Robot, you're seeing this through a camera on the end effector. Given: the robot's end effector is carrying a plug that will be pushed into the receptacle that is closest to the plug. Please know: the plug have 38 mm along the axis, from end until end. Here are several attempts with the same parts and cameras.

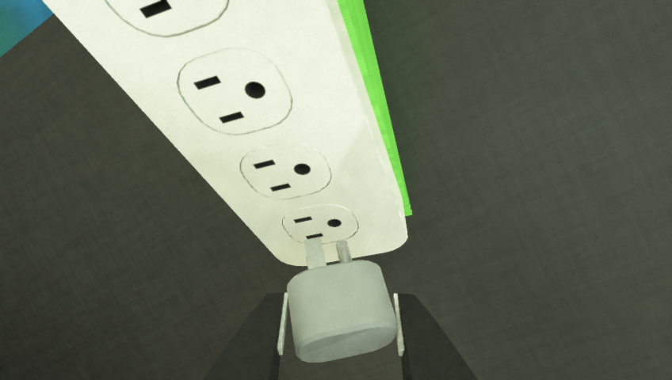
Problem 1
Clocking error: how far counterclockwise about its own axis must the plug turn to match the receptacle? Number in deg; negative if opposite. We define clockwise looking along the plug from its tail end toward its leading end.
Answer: 18
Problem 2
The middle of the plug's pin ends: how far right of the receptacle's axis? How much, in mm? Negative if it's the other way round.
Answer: 2.3

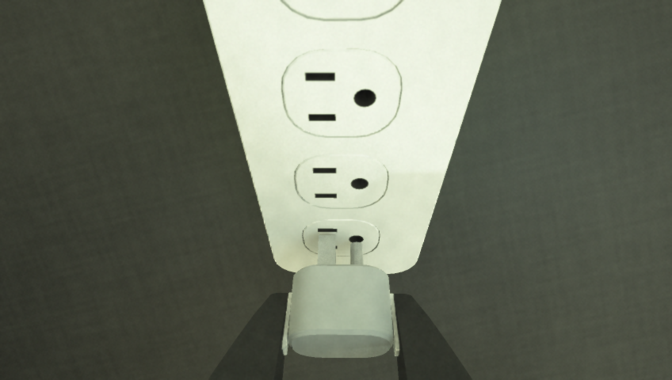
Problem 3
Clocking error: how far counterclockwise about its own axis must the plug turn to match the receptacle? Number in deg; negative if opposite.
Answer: 0
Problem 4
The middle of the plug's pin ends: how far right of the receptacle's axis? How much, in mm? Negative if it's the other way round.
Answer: 0.0
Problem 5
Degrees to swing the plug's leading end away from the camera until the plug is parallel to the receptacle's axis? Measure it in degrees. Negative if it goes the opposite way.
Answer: 0

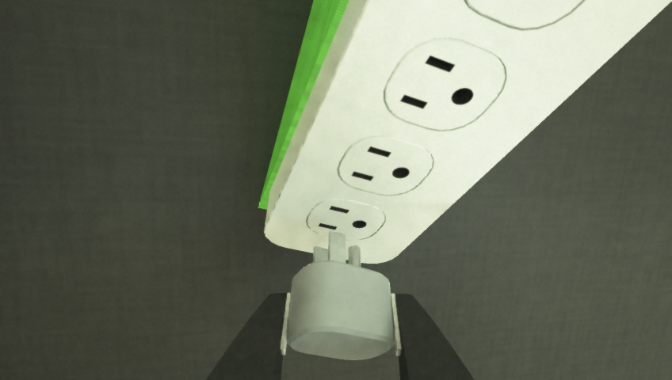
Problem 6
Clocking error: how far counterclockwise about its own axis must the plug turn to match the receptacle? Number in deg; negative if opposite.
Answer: 7
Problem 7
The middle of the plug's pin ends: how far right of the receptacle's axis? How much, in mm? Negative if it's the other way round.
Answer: -1.7
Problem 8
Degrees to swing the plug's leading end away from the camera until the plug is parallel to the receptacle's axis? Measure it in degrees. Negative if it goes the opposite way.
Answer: -1

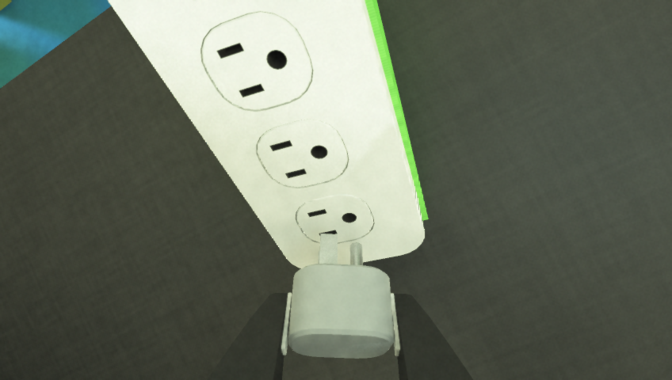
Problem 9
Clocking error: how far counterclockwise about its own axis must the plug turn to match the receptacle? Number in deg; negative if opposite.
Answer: 24
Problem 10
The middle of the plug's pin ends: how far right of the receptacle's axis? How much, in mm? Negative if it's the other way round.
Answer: 2.4
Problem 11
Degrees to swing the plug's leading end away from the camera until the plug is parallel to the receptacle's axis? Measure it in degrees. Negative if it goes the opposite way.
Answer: 8

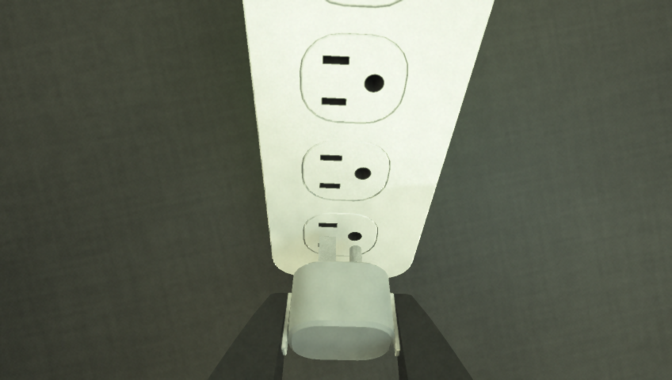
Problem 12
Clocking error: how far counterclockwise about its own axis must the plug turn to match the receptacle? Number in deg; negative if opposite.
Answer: 0
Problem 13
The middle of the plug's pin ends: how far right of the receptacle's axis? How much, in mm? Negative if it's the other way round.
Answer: 0.0
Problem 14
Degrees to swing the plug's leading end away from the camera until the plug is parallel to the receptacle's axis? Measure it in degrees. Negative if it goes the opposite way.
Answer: 0

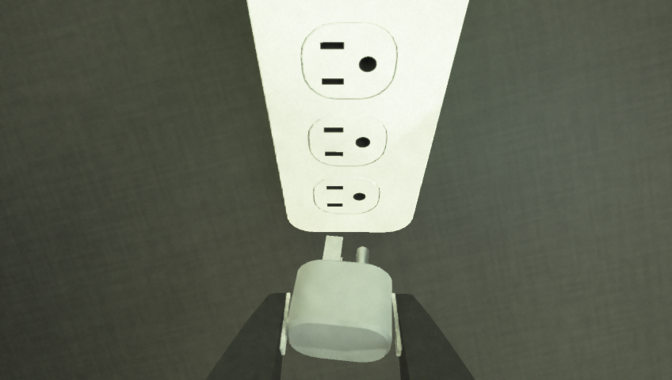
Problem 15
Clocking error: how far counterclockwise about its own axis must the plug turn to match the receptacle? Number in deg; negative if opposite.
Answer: 0
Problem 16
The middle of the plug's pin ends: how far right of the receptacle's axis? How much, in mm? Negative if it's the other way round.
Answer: 0.5
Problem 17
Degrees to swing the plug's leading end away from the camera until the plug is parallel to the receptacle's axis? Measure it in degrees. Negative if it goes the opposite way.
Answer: -8

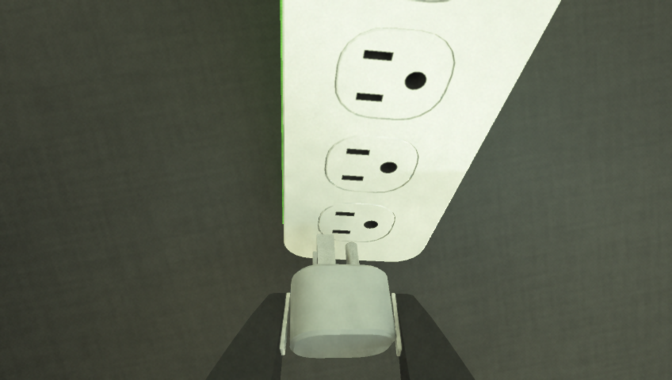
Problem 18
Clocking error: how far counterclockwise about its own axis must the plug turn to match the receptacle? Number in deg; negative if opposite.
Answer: 3
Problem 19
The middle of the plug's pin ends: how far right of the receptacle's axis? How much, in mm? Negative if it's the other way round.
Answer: -8.0
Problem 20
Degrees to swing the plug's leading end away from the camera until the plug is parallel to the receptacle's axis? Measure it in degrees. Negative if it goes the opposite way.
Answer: 0

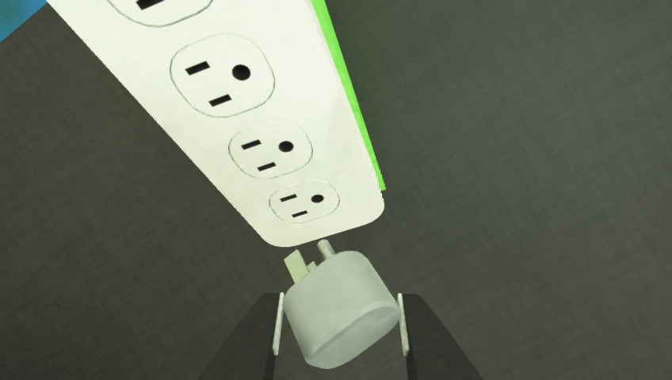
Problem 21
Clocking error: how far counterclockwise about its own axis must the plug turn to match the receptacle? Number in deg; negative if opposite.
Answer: -10
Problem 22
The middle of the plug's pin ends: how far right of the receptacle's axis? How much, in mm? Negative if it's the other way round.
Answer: -0.2
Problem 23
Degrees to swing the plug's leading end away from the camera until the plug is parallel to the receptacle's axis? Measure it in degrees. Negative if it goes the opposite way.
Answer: -5
